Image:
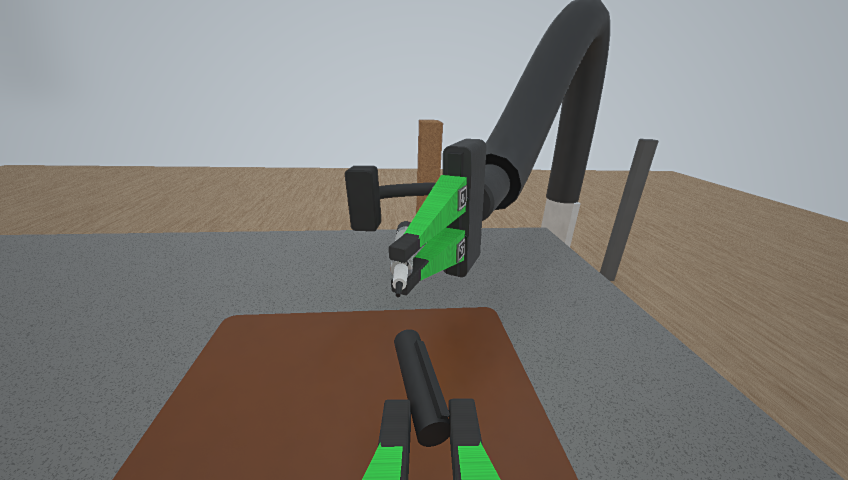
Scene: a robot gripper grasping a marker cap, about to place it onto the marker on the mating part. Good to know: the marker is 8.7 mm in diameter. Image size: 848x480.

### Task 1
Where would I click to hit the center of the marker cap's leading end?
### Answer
[406, 339]

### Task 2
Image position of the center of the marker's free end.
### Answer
[398, 295]

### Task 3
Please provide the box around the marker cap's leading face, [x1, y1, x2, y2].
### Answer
[393, 329, 419, 349]

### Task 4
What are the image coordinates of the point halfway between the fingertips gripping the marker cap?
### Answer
[429, 410]

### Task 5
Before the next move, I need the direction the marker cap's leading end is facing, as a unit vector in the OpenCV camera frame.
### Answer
[-0.24, -0.42, 0.88]

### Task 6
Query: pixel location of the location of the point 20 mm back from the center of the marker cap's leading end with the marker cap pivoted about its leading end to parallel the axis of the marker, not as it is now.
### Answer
[404, 372]

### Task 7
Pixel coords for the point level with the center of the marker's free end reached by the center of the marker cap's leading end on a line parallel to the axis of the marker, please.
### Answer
[409, 302]

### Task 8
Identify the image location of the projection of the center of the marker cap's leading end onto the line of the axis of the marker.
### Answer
[393, 331]

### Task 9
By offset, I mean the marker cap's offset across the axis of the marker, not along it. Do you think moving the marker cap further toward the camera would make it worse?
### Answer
No

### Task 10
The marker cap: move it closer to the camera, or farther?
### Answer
Closer

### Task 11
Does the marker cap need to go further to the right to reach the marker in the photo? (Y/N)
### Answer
N

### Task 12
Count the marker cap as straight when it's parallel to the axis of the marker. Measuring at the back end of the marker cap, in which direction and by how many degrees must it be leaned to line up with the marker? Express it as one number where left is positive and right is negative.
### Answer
+14°

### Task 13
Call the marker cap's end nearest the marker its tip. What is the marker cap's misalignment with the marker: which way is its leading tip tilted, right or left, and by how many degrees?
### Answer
Left, 14 degrees
